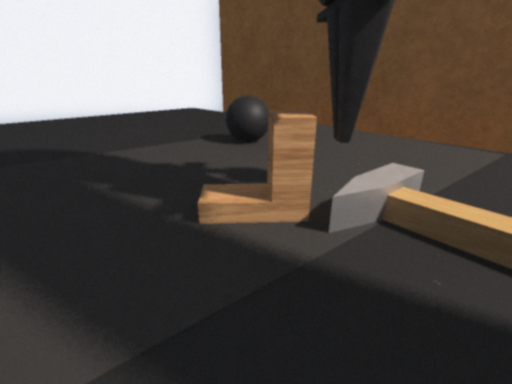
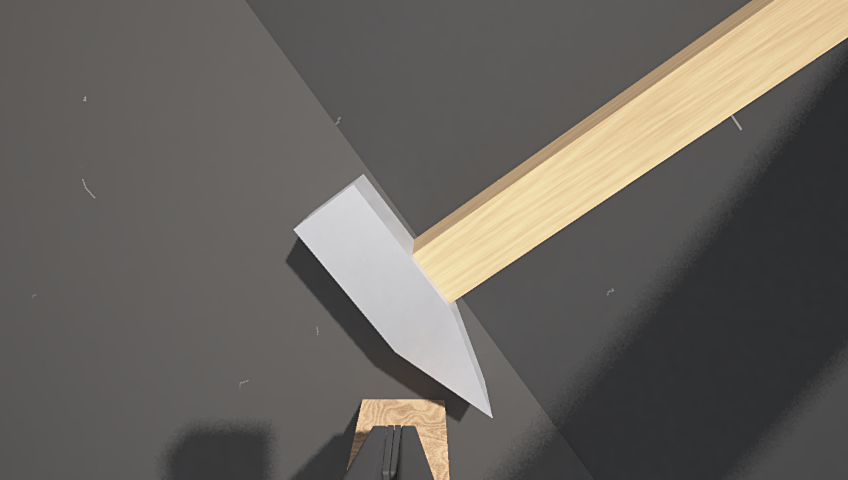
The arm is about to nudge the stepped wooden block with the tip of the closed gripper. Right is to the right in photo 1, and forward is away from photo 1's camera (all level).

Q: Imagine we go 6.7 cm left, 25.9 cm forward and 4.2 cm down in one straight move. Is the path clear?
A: No
